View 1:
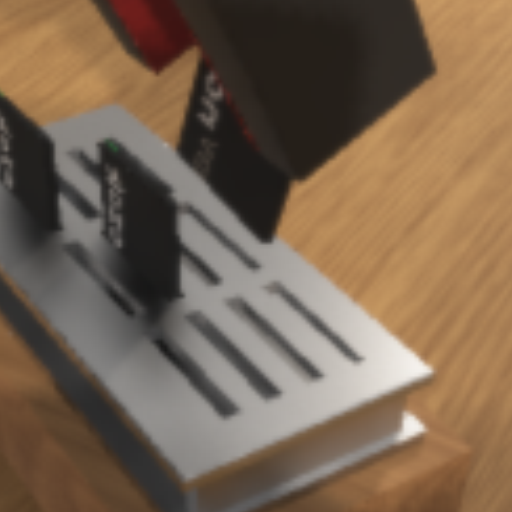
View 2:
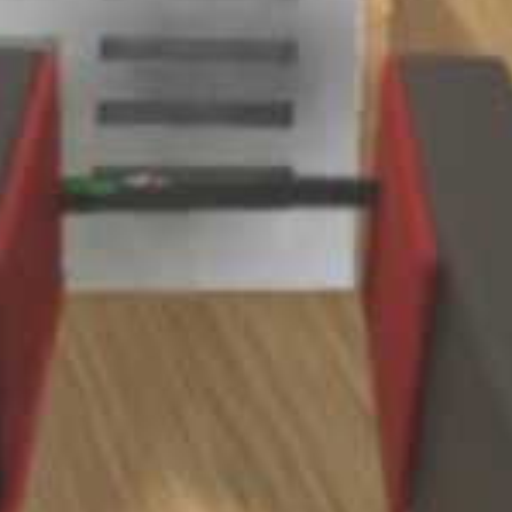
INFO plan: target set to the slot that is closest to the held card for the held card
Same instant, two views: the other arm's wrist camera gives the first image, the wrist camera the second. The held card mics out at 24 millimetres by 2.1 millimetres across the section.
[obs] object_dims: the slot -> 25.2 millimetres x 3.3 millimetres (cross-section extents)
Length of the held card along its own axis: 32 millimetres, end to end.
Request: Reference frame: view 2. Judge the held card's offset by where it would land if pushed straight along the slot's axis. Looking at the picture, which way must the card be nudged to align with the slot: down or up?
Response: Up
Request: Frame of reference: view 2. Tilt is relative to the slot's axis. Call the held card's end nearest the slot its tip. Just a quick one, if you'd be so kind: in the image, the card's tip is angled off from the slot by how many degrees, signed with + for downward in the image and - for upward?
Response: +11.4°
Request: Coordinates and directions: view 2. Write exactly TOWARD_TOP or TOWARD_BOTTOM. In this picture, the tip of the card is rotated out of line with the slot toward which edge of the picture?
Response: TOWARD_BOTTOM
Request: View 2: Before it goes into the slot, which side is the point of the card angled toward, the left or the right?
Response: It's angled toward the left.
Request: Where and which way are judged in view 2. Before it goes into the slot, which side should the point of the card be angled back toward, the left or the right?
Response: It should be angled back toward the right.
